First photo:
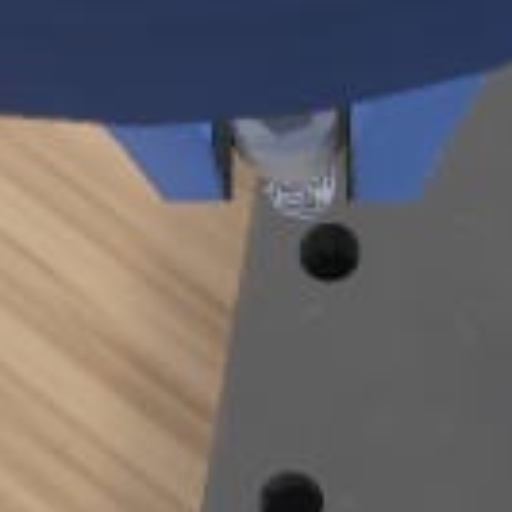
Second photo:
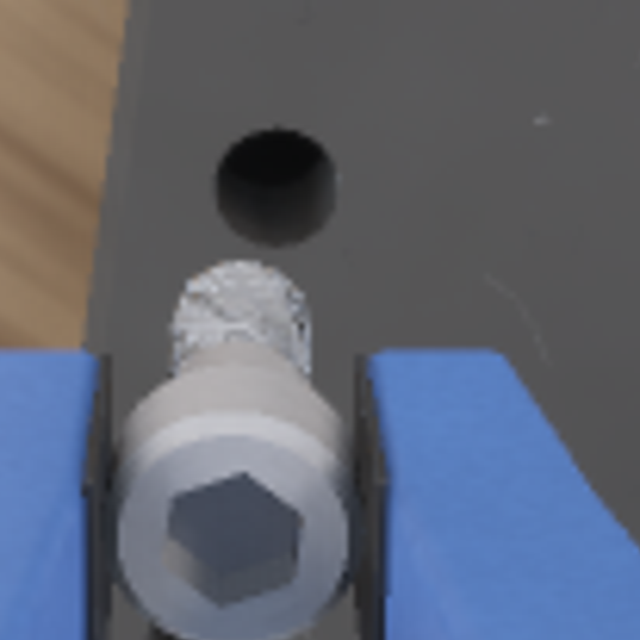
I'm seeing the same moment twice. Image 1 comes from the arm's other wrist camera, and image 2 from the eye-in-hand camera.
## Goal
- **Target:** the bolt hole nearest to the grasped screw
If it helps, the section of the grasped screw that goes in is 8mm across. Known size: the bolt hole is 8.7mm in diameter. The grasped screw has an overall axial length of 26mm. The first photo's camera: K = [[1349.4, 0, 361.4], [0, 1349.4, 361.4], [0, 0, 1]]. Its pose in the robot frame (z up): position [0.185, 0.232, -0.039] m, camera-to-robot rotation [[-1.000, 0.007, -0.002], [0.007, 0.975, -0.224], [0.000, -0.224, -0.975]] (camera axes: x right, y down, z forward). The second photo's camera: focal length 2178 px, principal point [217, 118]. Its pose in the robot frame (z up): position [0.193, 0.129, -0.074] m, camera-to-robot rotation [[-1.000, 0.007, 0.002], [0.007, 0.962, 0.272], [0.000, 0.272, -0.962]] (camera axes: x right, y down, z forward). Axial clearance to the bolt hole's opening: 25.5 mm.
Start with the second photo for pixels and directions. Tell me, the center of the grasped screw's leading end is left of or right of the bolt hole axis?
left

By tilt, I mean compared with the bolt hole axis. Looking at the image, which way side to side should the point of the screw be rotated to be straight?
Left

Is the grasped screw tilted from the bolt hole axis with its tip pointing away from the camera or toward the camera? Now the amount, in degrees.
1 degree toward

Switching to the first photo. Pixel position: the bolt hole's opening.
[329, 252]

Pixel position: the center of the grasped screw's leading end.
[301, 188]

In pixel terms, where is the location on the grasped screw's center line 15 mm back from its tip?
[292, 143]

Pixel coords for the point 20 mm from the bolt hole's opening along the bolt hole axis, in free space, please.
[325, 203]

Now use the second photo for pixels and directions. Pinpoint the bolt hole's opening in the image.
[276, 188]

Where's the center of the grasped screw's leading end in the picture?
[240, 322]

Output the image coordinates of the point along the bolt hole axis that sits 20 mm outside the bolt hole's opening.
[284, 288]

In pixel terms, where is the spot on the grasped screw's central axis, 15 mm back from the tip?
[236, 434]

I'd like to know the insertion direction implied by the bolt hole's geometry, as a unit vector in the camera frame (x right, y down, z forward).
[0.00, -0.27, 0.96]

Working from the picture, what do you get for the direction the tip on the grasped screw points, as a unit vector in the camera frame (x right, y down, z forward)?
[0.02, -0.30, 0.96]

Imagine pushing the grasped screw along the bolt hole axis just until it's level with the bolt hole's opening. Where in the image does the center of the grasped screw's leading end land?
[237, 189]

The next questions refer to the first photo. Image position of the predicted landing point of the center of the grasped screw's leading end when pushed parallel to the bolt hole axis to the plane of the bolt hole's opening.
[309, 252]
